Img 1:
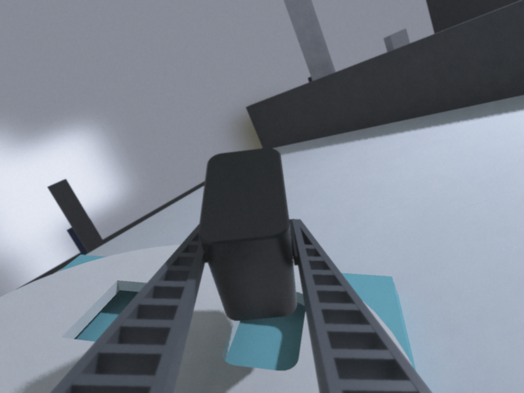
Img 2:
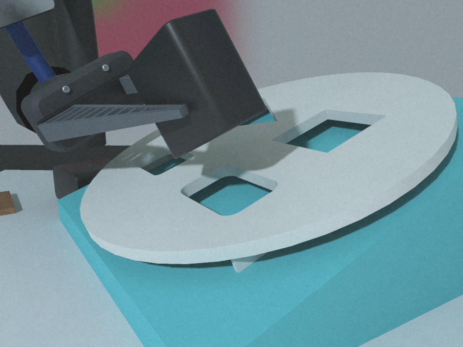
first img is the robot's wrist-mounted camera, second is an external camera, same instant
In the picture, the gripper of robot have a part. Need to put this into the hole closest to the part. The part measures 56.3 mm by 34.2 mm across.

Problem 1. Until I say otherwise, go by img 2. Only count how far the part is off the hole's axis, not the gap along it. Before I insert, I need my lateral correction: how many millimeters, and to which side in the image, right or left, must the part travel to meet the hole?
5.4 mm, left
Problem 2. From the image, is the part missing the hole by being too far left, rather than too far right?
No
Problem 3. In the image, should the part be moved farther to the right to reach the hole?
No
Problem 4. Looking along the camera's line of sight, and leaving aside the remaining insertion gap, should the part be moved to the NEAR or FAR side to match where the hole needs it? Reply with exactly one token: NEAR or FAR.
FAR
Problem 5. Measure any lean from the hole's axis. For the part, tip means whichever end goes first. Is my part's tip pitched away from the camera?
No.
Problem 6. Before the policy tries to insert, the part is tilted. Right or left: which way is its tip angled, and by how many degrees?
Right, 9 degrees
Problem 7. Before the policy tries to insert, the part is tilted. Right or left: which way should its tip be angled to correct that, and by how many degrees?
Left, 9 degrees
